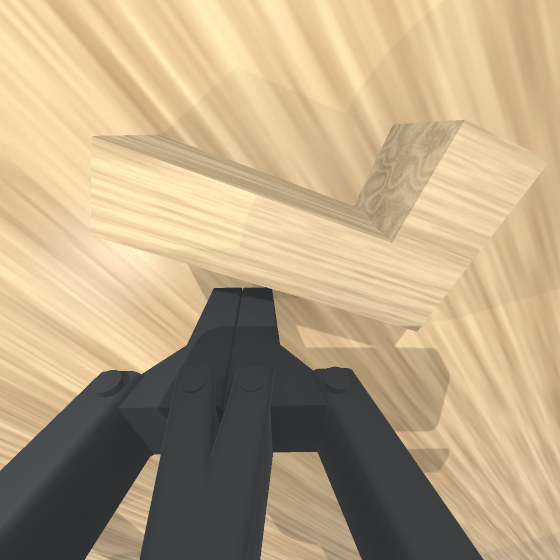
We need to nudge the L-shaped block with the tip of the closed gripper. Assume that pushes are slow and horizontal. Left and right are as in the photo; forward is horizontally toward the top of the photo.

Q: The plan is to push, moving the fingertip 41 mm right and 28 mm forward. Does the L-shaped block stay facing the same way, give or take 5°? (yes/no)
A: no

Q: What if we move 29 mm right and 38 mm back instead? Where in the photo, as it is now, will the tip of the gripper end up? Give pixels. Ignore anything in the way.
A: (331, 395)
